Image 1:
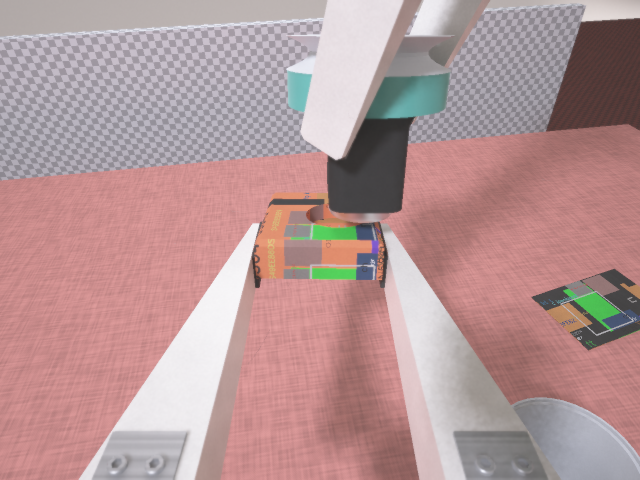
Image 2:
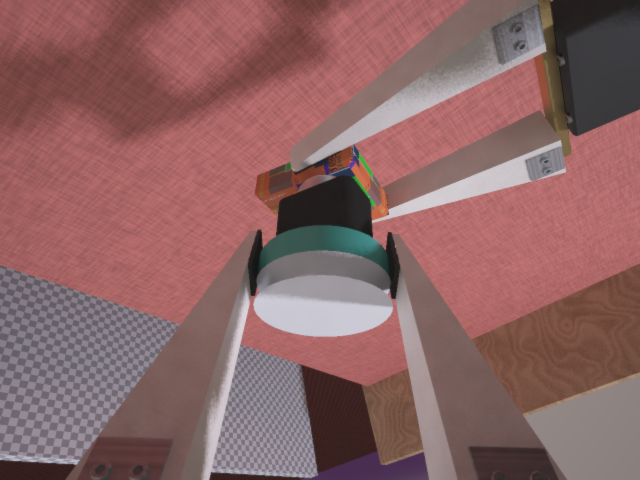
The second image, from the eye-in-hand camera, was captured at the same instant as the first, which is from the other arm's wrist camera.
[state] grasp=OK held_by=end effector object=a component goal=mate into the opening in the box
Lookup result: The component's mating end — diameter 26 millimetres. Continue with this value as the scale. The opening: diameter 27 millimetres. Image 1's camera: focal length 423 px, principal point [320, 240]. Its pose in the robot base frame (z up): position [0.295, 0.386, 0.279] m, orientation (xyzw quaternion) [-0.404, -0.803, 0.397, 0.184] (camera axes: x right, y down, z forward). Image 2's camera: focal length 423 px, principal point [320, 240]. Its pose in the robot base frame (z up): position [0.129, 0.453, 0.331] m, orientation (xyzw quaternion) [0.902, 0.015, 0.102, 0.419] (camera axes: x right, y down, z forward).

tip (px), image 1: [360, 210]
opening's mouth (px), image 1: [337, 214]
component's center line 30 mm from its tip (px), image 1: [364, 135]
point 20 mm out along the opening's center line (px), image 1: [338, 169]
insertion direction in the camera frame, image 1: [0.00, 0.90, 0.44]
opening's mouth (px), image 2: [318, 199]
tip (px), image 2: [324, 192]
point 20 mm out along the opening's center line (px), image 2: [317, 230]
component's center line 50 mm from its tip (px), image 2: [323, 281]
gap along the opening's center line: 0.006 m
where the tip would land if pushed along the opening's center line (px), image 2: [324, 183]
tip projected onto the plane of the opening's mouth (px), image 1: [360, 223]
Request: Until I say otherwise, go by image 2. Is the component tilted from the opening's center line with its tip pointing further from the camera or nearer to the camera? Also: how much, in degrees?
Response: 0°
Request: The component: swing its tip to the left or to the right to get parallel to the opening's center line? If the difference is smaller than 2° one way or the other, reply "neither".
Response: neither
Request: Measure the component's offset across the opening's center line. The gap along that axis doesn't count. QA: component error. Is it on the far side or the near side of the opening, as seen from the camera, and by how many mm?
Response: Near side, 12 mm
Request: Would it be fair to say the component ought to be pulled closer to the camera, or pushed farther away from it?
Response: pushed
